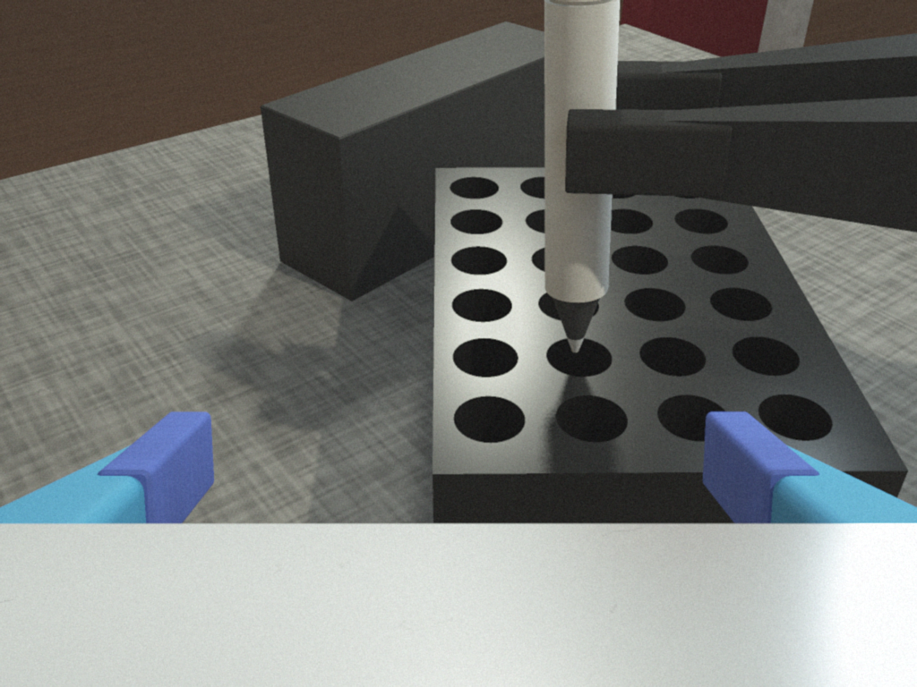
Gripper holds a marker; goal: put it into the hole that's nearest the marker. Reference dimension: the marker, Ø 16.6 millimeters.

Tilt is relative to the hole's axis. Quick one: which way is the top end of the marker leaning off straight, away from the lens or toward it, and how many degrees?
Away from the lens, 4°
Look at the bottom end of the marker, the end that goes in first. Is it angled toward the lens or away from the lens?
toward
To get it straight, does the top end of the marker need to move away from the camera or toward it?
Toward
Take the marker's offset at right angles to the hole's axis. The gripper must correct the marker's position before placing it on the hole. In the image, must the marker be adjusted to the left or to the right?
To the right
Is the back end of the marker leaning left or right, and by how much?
Left, 4°
